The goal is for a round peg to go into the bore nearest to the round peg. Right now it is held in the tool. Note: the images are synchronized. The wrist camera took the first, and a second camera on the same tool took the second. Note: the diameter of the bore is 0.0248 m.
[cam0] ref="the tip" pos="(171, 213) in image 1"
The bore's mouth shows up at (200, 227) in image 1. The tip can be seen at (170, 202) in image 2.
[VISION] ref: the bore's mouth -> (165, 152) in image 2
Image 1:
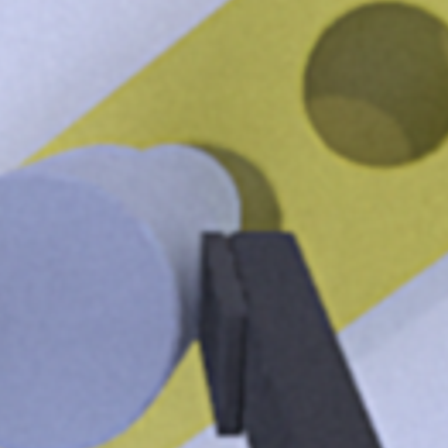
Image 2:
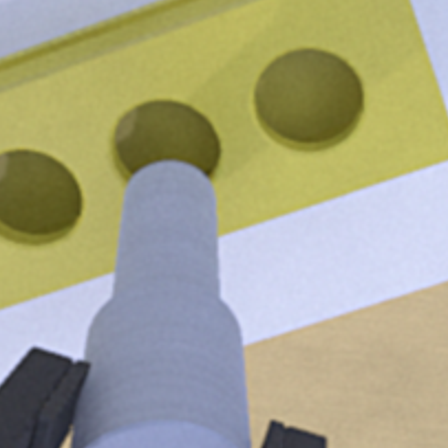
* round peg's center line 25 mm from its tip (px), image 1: (143, 234)
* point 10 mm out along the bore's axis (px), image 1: (199, 235)
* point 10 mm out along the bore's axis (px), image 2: (160, 170)
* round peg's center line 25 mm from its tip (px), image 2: (167, 263)
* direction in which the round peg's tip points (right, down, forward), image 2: [-0.13, -0.44, 0.89]
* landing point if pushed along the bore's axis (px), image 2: (178, 171)
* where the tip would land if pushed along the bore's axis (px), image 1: (175, 202)
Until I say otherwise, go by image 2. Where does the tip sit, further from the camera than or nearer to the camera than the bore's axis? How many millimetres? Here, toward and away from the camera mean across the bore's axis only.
further, 4 mm
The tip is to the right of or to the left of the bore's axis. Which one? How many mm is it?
right, 4 mm
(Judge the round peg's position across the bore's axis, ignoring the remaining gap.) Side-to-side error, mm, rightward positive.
4 mm
